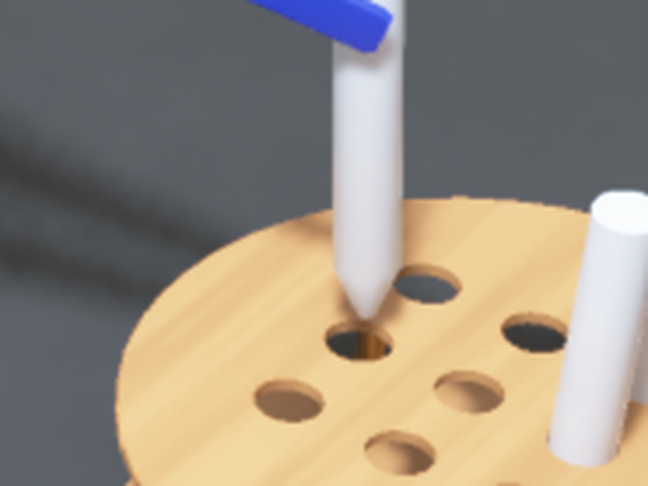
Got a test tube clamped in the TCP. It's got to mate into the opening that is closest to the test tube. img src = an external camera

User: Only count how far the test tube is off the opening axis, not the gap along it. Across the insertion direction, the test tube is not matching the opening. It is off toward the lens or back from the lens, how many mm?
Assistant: Back from the lens, 3.5 mm.

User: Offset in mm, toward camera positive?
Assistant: -3.5 mm

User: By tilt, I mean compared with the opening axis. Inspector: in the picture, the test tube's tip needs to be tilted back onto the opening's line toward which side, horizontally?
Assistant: Left

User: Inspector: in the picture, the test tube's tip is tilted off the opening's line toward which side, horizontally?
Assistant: Right
